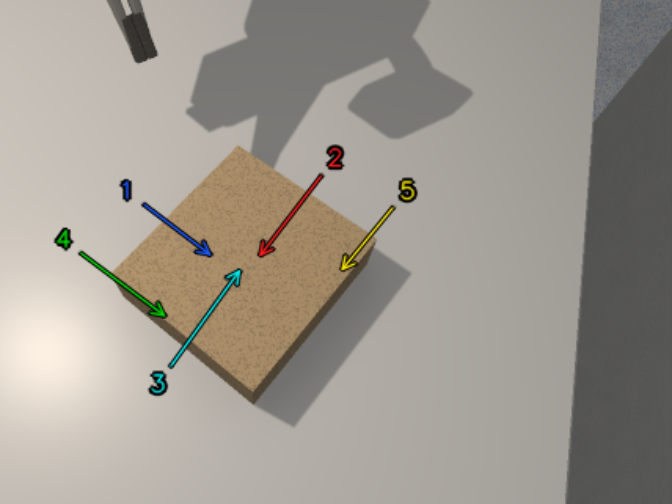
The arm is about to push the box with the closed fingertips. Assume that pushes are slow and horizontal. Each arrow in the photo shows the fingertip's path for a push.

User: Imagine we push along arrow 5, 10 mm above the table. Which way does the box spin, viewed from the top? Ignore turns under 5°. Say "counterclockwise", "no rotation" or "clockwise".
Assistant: clockwise
